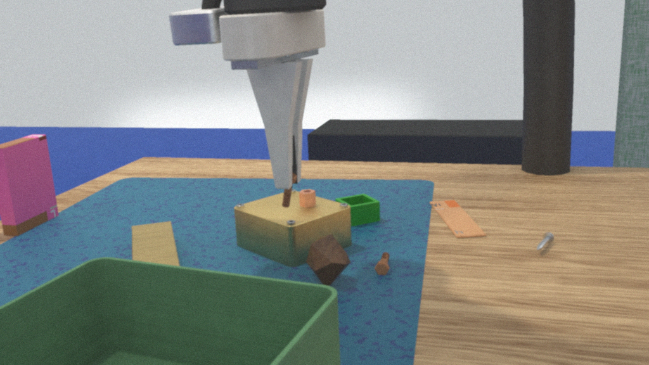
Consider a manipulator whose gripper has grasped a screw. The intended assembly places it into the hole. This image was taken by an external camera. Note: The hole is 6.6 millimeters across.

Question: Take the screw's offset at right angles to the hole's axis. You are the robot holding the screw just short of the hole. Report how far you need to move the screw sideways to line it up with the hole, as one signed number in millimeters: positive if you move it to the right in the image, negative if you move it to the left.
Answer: +17.8 mm
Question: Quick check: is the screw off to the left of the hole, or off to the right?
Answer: It's off to the left.
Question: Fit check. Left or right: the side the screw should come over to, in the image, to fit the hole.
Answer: Right
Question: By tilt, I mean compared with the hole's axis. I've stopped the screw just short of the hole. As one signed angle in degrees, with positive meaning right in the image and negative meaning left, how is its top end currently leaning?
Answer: 10°
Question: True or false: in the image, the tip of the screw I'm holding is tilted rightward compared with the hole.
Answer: False
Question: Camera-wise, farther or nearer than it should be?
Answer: Nearer
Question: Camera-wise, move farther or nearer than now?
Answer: Farther
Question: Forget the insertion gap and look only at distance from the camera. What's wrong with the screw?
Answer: Too close to the camera.
